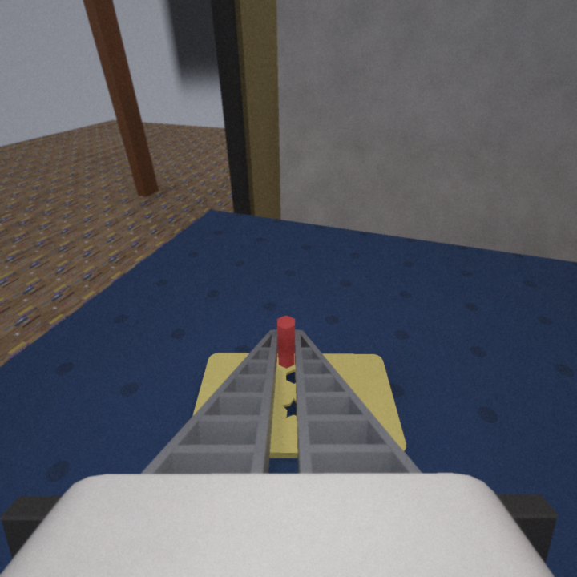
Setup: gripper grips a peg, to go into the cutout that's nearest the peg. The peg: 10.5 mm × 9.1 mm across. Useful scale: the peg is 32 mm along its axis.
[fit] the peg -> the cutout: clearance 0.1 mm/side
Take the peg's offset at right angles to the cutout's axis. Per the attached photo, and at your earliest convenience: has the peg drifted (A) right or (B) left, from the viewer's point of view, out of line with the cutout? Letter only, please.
B

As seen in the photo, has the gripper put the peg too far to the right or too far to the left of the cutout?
It has put it too far to the left.
